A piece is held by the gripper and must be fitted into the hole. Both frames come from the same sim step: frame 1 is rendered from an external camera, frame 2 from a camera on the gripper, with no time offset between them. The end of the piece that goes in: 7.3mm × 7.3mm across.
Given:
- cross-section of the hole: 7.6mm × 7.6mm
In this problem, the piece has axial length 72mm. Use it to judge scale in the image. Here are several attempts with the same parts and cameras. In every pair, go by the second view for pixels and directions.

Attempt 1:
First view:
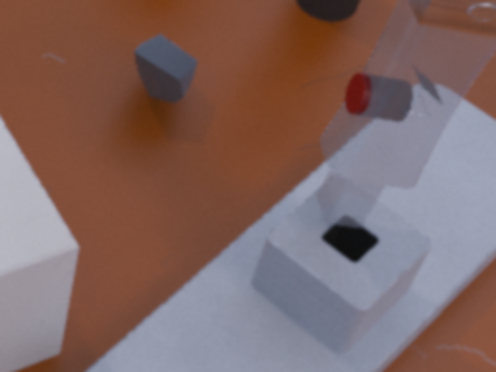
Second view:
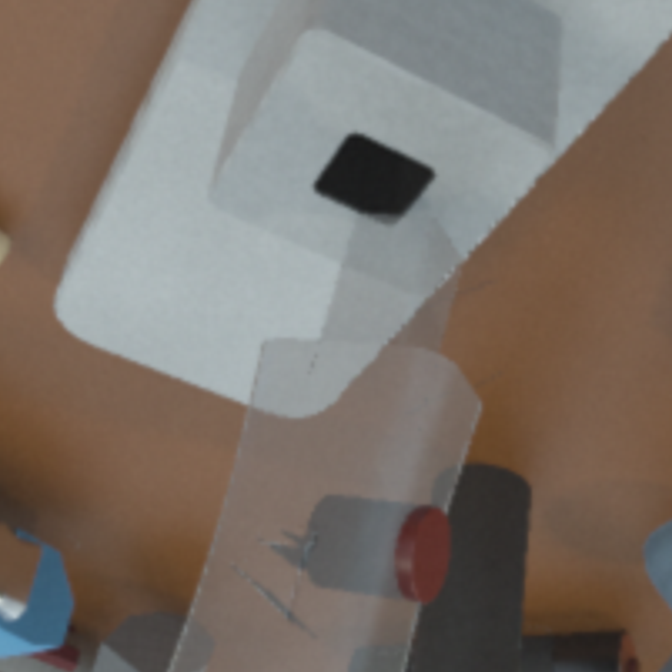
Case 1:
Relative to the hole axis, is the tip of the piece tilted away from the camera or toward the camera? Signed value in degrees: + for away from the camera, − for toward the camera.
-13.8
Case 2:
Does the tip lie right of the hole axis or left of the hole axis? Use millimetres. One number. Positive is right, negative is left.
3.7
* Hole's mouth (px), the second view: [373, 181]
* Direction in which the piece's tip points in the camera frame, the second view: [0.25, -0.92, 0.31]

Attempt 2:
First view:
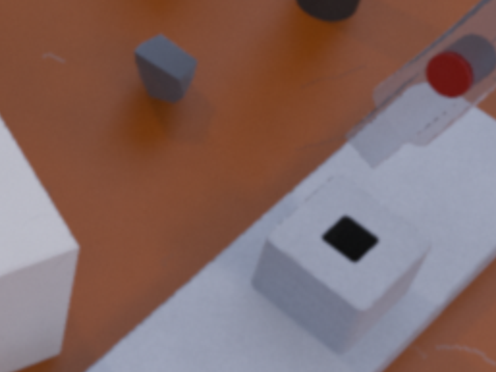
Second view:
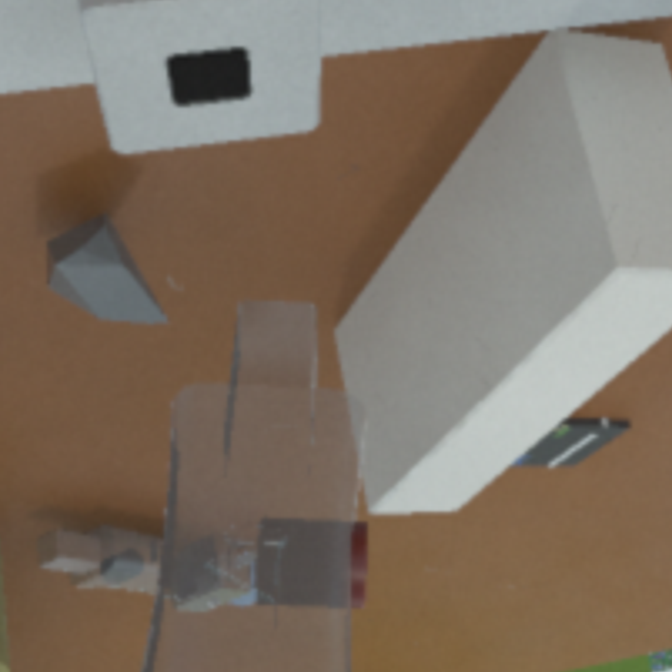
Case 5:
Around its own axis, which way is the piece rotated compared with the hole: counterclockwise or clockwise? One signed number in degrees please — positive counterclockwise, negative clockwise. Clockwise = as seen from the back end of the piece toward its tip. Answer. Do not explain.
-2.1
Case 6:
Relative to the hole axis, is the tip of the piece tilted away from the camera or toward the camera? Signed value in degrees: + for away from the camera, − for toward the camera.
18.4
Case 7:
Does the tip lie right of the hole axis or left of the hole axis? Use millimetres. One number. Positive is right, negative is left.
2.5
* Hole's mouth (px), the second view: [209, 77]
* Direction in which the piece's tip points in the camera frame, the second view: [0.01, -0.78, 0.62]
